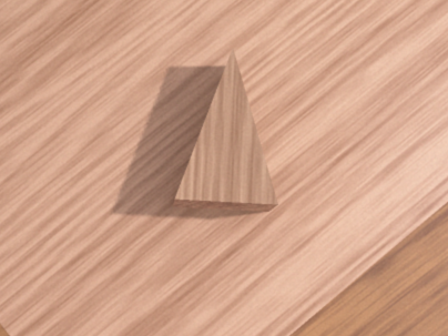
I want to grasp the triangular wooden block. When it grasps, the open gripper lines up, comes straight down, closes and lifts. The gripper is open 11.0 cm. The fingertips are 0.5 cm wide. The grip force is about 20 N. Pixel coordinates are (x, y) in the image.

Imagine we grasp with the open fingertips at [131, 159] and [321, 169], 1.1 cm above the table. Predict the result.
It's held firmly, and lifts cleanly.
